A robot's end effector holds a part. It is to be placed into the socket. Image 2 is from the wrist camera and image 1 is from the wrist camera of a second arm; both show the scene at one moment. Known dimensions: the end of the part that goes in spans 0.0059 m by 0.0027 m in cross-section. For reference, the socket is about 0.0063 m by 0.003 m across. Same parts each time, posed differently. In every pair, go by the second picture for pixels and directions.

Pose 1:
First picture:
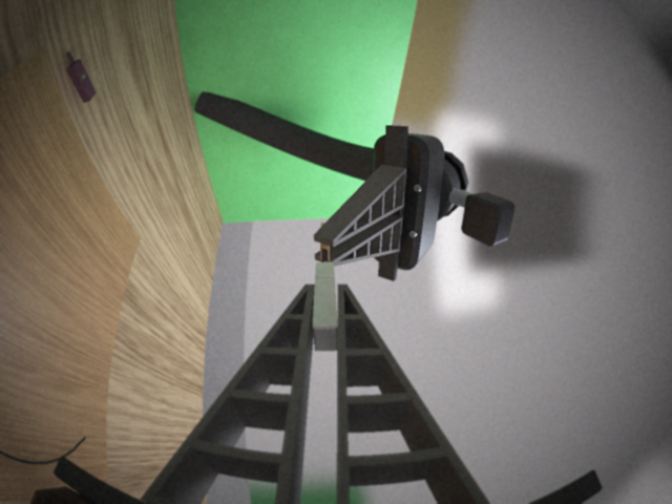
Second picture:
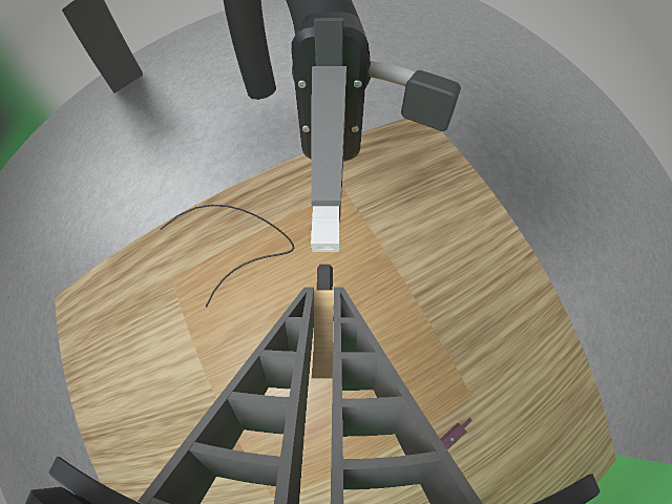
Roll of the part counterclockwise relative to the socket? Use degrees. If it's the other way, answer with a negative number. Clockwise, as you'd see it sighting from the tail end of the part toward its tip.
0

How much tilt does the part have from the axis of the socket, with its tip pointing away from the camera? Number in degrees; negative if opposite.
0

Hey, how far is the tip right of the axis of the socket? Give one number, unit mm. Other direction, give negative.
0.0

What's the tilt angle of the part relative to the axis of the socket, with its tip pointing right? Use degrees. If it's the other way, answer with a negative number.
0

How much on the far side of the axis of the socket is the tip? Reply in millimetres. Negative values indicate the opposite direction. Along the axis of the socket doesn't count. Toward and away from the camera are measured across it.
0.0

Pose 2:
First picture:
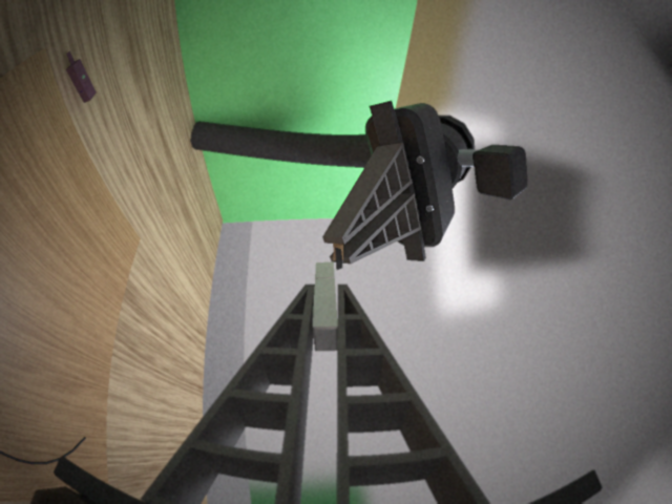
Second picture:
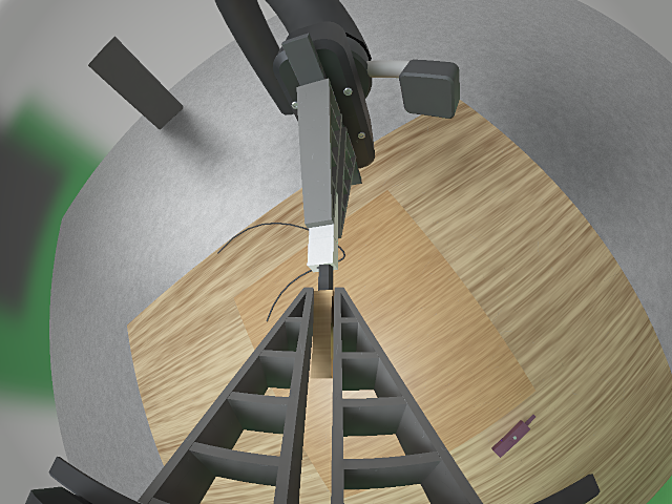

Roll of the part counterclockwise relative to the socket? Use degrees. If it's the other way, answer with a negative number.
-1

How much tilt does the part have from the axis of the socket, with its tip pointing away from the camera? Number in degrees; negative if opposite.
0

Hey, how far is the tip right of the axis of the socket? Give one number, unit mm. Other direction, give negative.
0.8

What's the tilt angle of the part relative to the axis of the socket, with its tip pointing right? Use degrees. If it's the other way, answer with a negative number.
0

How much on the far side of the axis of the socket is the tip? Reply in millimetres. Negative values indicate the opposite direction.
-6.6
